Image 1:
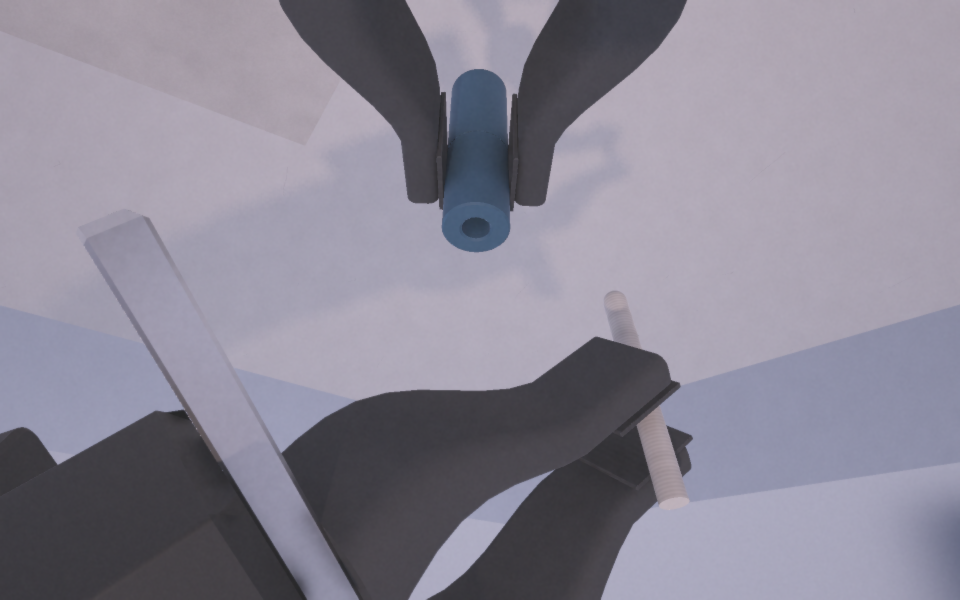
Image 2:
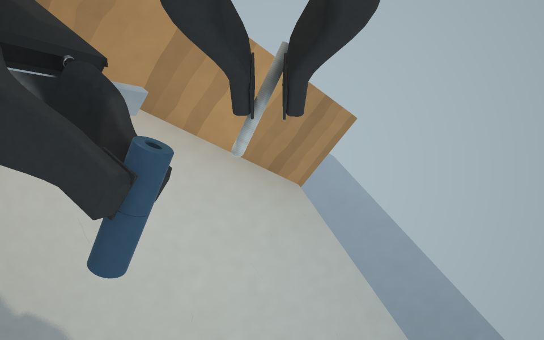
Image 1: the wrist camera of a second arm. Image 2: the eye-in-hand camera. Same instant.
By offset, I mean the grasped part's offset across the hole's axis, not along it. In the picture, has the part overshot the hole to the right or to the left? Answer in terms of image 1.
It has overshot to the right.
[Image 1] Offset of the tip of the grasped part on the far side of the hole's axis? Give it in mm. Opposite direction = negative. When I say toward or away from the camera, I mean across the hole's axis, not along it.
19.8
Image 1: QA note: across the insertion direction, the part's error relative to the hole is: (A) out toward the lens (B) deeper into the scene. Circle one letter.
B
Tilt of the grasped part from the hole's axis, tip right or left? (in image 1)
Left
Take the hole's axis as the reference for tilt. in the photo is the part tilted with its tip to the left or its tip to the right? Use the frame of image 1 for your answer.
left
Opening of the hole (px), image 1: (475, 229)
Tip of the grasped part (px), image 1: (612, 293)
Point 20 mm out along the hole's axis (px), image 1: (474, 309)
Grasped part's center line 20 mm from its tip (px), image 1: (635, 372)
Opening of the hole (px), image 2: (154, 144)
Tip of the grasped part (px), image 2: (235, 156)
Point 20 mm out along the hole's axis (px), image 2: (176, 86)
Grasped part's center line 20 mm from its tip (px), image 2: (257, 108)
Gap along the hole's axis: 2.0 mm
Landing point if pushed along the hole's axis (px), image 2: (233, 161)
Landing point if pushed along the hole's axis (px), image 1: (611, 286)
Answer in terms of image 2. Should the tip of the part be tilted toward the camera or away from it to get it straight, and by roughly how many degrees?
Away from the camera, 5°
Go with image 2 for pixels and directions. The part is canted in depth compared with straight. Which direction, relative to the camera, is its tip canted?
Toward the camera
